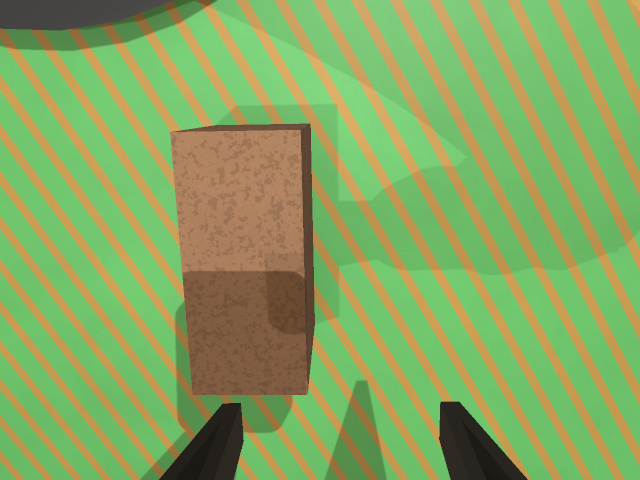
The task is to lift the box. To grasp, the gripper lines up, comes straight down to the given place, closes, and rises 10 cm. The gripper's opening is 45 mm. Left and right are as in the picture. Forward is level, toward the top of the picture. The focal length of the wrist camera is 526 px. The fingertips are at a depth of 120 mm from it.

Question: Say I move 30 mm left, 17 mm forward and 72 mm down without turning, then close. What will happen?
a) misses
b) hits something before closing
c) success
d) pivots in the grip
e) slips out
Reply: c

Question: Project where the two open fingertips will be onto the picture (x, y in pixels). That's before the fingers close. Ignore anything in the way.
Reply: (191, 259) and (317, 257)

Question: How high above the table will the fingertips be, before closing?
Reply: 38 mm
